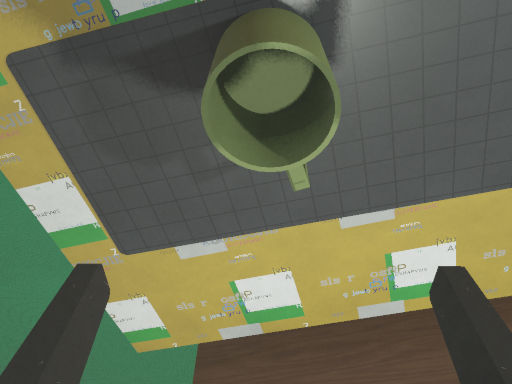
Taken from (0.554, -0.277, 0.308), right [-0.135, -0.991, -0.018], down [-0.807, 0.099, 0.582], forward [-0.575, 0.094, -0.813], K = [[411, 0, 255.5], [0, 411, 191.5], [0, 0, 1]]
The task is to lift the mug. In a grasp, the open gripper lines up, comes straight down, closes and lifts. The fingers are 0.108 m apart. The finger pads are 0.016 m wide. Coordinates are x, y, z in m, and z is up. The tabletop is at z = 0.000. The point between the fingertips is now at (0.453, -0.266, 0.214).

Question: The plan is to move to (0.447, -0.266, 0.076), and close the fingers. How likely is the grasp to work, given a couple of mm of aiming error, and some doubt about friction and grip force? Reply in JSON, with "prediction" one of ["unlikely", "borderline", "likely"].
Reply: {"prediction": "likely"}
